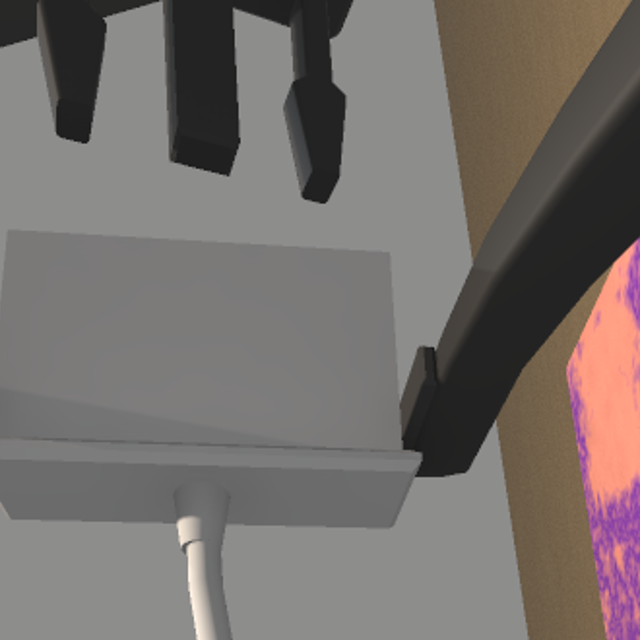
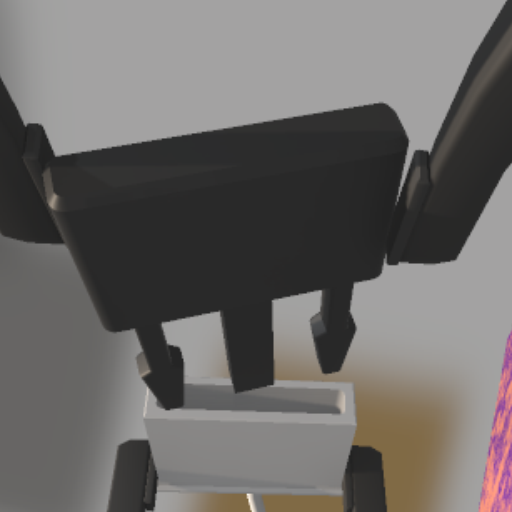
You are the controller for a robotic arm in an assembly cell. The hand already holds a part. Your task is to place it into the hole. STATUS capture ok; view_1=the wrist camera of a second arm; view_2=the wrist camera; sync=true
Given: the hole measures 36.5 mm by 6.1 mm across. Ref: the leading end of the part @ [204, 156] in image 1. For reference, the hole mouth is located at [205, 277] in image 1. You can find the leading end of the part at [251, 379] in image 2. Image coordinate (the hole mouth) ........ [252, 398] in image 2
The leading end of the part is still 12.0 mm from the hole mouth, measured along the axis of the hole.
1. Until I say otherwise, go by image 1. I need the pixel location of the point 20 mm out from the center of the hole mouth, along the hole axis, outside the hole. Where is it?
[207, 141]

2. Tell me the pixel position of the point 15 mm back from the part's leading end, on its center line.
[199, 38]

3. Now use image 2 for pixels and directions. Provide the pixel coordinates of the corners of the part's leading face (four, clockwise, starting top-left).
[159, 387], [334, 348], [342, 370], [164, 411]

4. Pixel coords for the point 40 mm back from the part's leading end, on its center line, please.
[235, 201]

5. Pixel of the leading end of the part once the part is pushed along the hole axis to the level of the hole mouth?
[251, 418]

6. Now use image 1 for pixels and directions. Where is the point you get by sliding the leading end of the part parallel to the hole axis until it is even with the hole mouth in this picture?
[203, 242]

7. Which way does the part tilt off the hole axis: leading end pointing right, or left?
Right

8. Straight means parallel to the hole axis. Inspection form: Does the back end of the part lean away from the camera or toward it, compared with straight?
The back end leans 7° toward the camera.

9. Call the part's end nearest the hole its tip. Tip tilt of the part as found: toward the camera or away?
As found, the tip is tilted 7° away from the camera.

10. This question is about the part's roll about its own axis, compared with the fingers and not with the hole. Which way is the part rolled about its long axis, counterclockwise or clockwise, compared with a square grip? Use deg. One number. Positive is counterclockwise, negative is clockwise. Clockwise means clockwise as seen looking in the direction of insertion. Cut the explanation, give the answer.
+15

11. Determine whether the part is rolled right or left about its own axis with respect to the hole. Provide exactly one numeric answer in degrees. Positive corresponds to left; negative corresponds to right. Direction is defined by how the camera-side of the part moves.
-15

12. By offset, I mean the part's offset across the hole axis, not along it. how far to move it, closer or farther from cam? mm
farther, 5 mm

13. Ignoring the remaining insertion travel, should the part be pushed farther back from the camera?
Yes.
